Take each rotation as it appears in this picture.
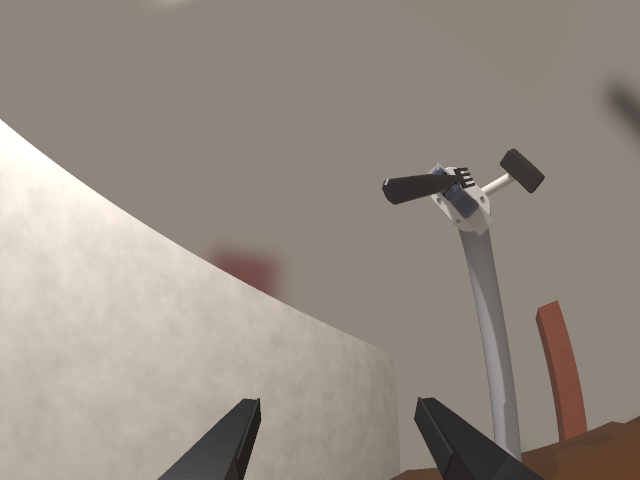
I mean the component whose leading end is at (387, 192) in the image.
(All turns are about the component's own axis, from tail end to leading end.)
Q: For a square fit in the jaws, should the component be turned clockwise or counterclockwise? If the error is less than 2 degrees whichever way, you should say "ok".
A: counterclockwise
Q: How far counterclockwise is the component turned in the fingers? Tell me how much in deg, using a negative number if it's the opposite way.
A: -19.4
